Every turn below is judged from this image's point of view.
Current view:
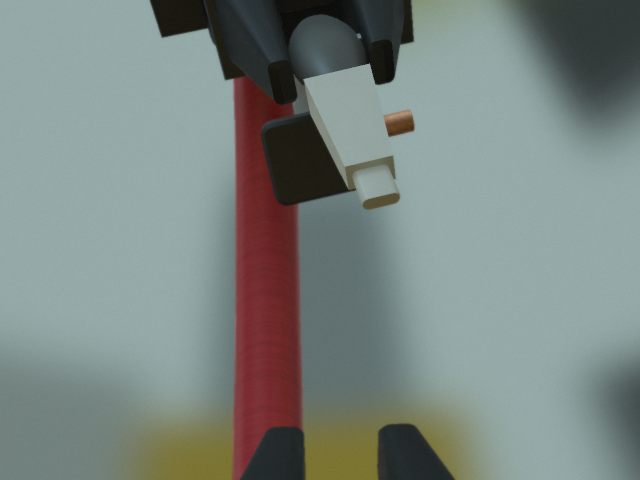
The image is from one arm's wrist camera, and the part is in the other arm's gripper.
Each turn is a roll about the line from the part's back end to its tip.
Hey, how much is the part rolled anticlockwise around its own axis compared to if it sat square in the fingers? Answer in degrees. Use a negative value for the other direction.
1
